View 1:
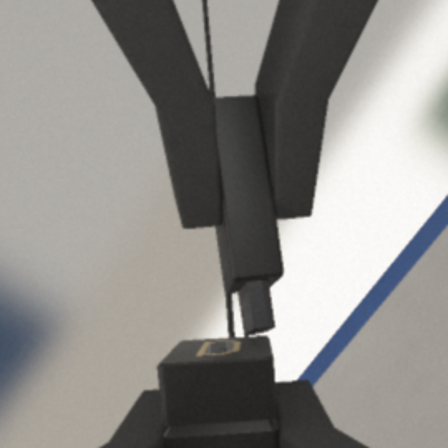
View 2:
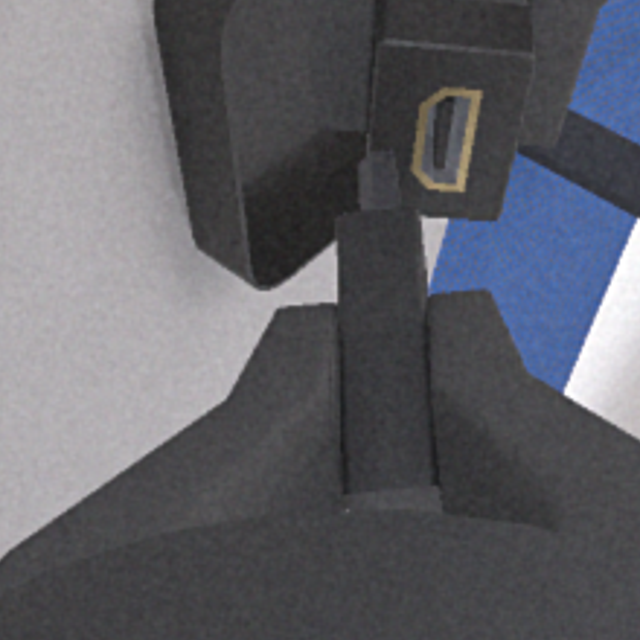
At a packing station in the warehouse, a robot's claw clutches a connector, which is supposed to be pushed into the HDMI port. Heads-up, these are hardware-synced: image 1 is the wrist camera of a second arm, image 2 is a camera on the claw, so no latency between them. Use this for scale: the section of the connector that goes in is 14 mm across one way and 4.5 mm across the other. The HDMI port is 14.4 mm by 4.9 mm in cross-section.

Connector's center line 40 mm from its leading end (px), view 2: (396, 494)
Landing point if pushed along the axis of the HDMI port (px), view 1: (260, 339)
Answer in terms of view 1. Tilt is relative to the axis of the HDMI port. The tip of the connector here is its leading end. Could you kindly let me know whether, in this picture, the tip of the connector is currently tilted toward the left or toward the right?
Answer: The tip is tilted toward the right.
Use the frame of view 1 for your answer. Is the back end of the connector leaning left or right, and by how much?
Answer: Left, 4°
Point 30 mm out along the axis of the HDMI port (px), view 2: (449, 334)
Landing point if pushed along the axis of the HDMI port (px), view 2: (381, 175)
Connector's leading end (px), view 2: (380, 183)
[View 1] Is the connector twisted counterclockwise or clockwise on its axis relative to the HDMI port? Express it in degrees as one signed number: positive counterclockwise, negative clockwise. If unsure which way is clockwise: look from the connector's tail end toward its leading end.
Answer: 10
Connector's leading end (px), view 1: (259, 332)
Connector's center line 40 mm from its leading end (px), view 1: (230, 126)
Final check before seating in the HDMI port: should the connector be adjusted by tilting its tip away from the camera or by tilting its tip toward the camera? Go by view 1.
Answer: It should be adjusted by tilting its tip 11° away from the camera.
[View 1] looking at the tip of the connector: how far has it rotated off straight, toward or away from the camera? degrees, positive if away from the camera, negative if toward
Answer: -11°
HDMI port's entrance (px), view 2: (444, 141)
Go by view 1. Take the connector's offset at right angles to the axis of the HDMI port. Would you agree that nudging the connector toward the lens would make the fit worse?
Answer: No
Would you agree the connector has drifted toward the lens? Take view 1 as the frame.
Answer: No
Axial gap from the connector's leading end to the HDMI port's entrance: 1.5 mm
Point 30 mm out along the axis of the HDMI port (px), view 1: (207, 174)
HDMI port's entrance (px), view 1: (220, 347)
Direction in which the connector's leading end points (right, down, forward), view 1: [0.14, 0.99, -0.01]
